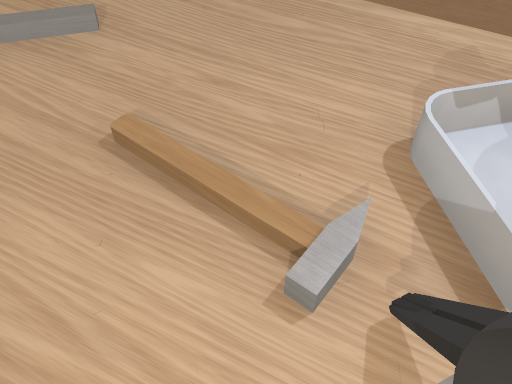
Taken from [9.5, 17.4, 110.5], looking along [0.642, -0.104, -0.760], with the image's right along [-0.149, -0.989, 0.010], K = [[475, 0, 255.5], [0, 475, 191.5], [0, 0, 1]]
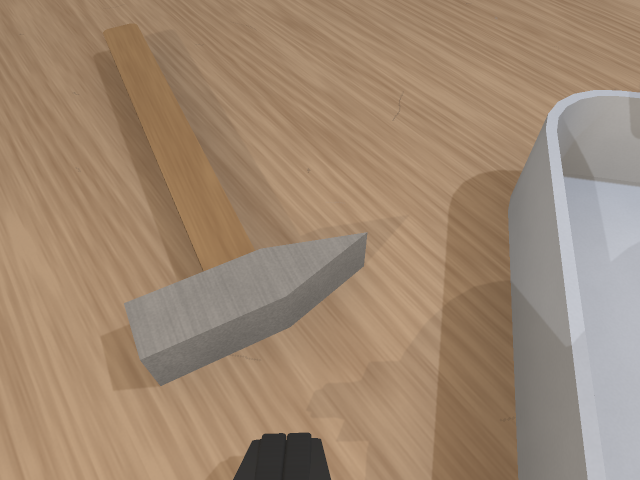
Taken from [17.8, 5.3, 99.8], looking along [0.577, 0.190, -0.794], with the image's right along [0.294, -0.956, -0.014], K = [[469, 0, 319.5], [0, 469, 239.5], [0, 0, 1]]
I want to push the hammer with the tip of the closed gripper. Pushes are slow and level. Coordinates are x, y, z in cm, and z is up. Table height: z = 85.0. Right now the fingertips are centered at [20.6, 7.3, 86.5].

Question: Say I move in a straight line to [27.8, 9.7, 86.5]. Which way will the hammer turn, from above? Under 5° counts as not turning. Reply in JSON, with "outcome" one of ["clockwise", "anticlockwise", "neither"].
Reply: {"outcome": "anticlockwise"}
